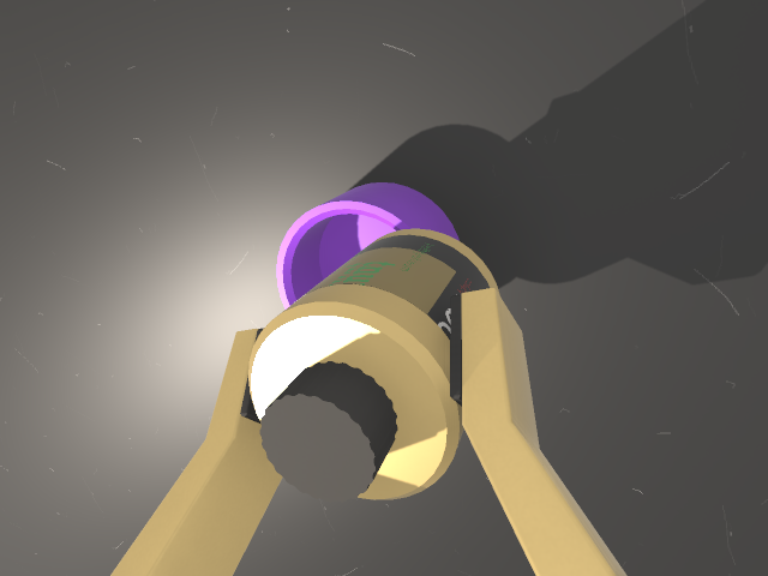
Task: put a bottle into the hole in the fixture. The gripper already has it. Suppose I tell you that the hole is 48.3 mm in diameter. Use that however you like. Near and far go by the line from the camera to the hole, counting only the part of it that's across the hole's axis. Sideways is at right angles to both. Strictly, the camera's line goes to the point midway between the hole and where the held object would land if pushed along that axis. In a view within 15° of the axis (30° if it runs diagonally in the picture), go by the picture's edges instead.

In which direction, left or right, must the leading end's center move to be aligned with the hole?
Left
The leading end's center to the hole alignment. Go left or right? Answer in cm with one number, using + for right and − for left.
-1.85
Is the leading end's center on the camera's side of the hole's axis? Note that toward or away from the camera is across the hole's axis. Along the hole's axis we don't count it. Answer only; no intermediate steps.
Yes
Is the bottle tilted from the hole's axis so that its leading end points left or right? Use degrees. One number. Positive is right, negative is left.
0
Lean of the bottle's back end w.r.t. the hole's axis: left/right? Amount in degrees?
0 degrees
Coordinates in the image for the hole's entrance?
[354, 289]
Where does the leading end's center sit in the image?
[422, 303]
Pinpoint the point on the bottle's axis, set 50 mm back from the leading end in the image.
[356, 393]
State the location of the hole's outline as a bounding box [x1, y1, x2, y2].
[288, 215, 427, 356]
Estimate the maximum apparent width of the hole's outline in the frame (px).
151 px
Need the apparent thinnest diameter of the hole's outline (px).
128 px
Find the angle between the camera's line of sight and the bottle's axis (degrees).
29 degrees
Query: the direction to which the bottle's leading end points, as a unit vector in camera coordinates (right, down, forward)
[0.35, -0.36, 0.87]
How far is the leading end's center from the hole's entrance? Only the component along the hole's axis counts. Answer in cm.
0.41 cm
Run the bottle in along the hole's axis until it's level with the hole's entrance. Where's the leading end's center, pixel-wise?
[426, 298]
